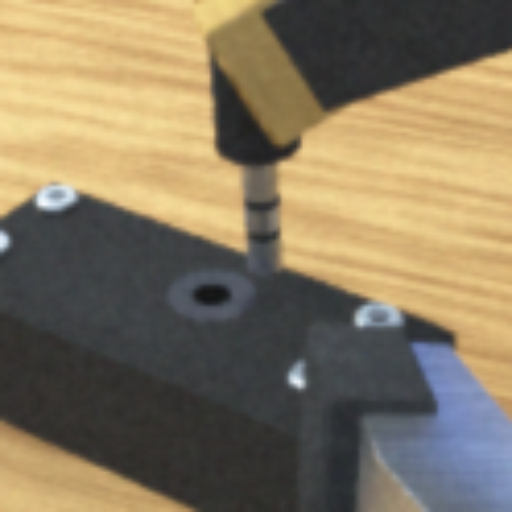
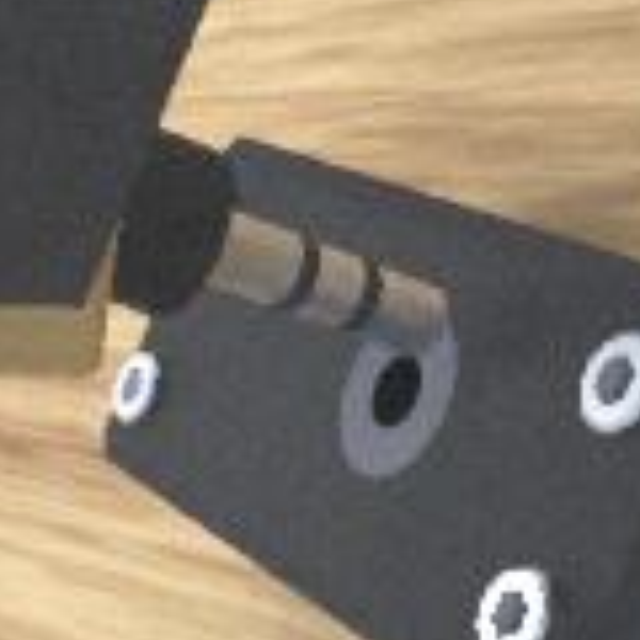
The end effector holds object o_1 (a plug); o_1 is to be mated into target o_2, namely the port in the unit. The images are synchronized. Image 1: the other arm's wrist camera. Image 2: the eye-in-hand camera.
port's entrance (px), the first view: (211, 295)
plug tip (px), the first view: (265, 269)
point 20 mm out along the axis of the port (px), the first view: (206, 115)
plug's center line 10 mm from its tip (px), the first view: (260, 181)
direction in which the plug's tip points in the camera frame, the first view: [0.09, 0.79, 0.61]
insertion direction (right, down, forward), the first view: [0.05, 0.79, 0.61]
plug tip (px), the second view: (430, 325)
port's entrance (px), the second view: (397, 391)
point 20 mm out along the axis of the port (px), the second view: (60, 262)
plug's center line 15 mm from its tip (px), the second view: (166, 226)
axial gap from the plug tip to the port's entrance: 2.4 mm
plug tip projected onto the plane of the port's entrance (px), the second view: (469, 340)
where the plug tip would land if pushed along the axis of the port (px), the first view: (265, 289)

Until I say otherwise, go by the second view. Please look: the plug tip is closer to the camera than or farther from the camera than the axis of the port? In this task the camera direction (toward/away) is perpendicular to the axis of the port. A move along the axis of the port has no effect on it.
closer

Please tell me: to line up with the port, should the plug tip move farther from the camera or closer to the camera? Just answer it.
farther

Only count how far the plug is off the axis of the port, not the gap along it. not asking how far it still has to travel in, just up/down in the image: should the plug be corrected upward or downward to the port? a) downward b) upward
a

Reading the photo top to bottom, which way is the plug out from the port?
Toward the top

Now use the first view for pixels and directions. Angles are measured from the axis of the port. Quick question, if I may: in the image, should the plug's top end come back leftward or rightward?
It should come back 2° rightward.
